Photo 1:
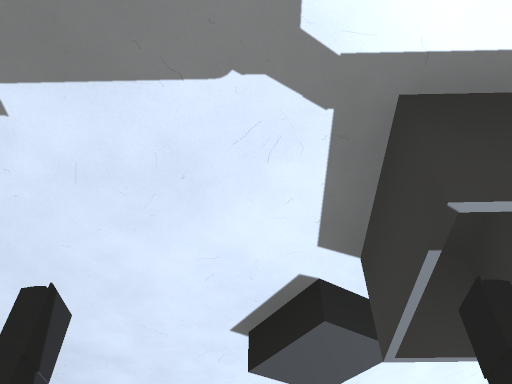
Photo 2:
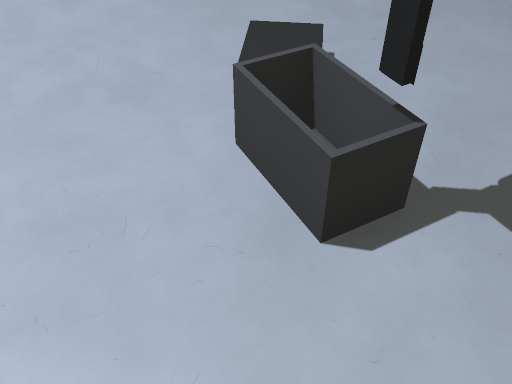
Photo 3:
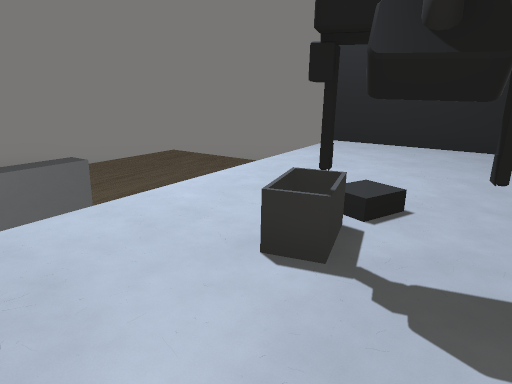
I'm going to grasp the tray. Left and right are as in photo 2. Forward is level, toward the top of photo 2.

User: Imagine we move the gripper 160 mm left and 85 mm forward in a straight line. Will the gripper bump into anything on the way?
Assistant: No.
